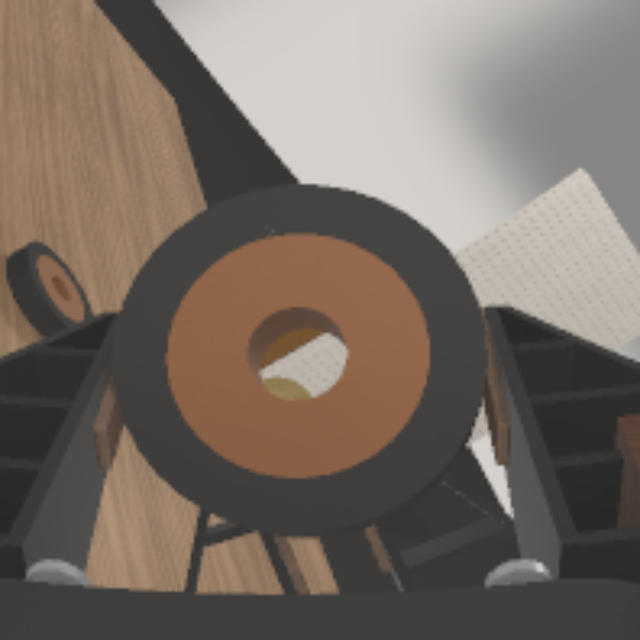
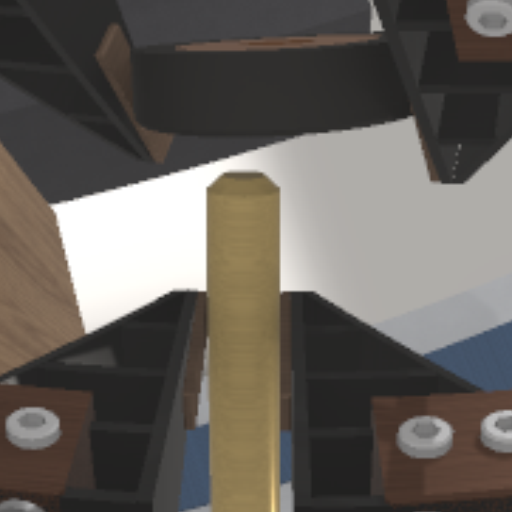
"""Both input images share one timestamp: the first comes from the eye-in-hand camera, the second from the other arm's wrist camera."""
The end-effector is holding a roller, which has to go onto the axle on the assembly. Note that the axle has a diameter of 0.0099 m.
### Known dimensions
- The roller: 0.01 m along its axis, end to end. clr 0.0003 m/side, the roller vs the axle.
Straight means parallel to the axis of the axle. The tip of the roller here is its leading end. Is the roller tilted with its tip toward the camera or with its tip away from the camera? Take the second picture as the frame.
It's tilted 2° with its tip toward the camera.
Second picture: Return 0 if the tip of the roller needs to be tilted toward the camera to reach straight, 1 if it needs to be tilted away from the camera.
1
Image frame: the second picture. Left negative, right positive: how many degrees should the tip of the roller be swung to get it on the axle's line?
-3°
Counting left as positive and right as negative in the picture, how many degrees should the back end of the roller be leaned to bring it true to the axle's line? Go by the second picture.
-3°
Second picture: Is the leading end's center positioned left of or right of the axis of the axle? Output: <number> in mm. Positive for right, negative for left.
5
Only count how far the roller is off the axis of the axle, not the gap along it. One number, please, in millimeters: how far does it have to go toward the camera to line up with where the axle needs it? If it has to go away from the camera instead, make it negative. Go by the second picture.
+2 mm
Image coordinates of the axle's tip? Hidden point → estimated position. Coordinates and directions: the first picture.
(274, 412)
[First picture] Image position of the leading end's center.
(306, 371)
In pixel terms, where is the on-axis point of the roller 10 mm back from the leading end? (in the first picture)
(297, 353)
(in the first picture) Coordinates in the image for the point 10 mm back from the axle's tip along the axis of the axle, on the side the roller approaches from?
(268, 398)
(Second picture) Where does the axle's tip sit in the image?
(243, 174)
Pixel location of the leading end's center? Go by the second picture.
(282, 116)
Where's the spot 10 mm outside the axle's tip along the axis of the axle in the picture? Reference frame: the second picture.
(243, 102)
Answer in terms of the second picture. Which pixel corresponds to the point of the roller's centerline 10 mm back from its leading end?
(277, 43)
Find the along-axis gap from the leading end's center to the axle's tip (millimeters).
8 mm
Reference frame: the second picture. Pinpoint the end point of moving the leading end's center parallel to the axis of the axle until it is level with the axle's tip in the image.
(282, 172)
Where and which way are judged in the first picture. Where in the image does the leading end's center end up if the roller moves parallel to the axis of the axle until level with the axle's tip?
(309, 383)
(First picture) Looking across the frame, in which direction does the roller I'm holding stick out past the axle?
To the right.
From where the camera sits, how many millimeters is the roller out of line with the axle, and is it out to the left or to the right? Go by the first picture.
4 mm, to the right
